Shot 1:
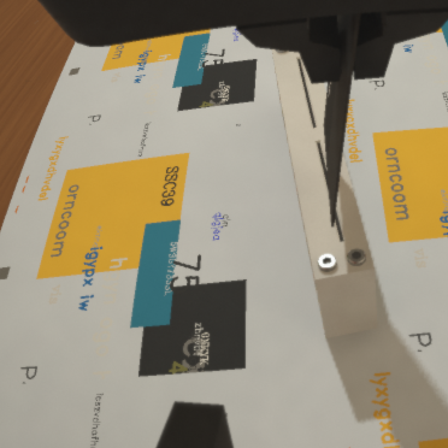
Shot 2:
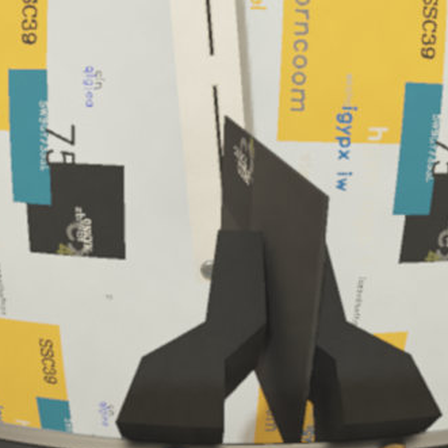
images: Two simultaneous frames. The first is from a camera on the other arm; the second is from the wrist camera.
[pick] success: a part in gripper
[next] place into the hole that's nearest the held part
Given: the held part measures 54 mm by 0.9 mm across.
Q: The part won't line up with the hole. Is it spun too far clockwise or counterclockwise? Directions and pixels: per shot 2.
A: It's spun 6° too far clockwise.
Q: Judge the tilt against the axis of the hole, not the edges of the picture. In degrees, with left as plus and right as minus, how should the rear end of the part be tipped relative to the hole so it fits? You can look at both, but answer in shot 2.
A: +9°
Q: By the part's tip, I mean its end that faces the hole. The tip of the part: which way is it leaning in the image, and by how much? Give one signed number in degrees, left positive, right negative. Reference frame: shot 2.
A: 9°
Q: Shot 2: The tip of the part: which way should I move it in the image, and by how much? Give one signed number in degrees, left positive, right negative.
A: -9°
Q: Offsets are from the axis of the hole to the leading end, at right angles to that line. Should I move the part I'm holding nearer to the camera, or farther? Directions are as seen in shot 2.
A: I should move it nearer.
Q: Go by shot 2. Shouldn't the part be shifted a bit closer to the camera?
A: Yes
